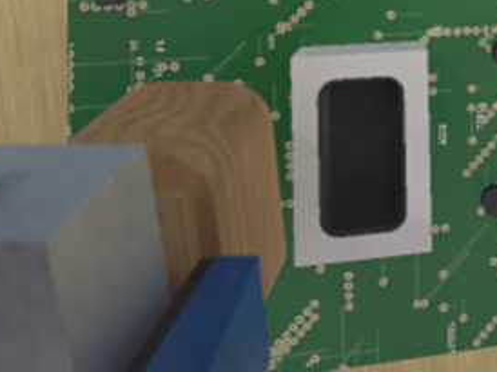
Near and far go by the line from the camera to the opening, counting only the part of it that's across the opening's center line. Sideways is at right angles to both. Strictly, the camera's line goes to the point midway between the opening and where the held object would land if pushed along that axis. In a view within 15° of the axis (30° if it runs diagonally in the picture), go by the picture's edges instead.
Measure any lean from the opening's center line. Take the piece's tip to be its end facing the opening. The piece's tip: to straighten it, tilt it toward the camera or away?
Away, by 18°.
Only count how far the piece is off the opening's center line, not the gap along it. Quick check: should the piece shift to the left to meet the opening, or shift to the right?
It should shift to the right.
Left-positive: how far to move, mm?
-23.3 mm
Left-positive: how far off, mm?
23.3 mm
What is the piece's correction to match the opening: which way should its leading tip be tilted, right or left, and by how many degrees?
Left, 3 degrees
